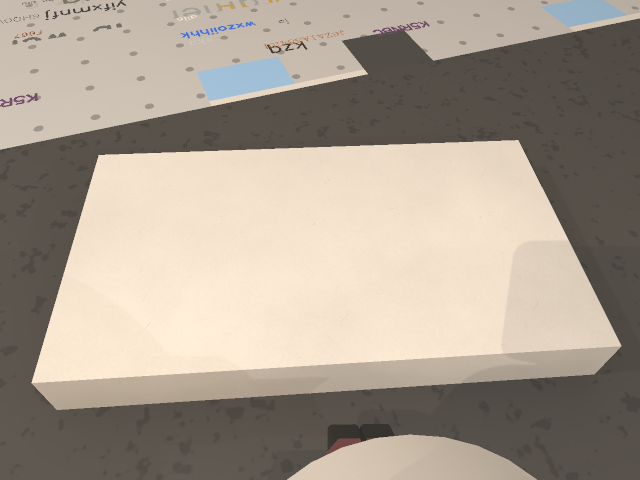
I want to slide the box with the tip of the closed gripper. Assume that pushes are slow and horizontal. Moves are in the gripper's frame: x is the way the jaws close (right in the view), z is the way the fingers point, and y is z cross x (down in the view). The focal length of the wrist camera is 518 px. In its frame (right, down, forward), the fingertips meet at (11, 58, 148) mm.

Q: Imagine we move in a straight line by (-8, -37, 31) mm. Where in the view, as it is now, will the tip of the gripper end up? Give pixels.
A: (327, 299)

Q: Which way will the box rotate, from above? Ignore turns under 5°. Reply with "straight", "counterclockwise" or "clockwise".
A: straight
